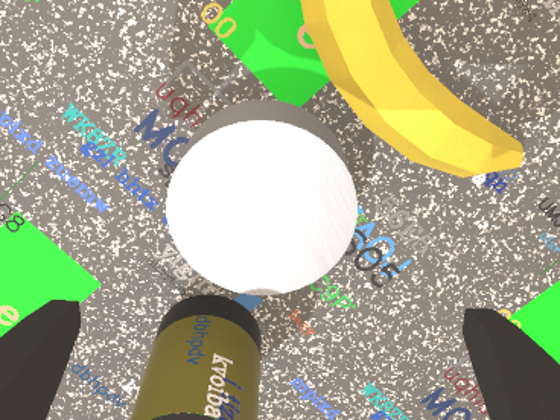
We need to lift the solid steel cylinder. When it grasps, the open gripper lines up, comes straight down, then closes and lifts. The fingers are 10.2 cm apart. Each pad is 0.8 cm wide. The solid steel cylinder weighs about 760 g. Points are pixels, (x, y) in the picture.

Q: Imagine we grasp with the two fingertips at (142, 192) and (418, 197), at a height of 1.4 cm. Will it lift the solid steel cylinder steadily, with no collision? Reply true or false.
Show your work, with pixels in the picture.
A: Way in: clear.
The fingers overlap it by 1.4 cm from their tips.
Width at the pads: 6.6 cm
Once gripped, the pads press on it head-on.
Weight: about 760 g
Center of mass: (263, 196), 0.1 cm horizontally from the middle of where it's gripped
The pads can hold that.
Answer: true
